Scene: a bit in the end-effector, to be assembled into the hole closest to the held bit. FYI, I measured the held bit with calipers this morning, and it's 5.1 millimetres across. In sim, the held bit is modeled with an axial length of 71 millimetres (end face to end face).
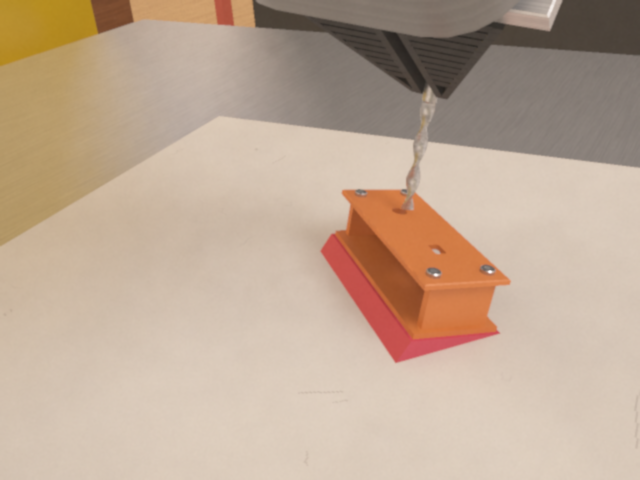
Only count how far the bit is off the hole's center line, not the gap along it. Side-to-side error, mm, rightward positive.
2.4 mm
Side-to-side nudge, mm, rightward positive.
-2.4 mm
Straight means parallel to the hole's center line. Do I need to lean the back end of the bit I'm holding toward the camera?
Yes.
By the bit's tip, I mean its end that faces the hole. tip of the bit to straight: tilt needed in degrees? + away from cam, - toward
+6°
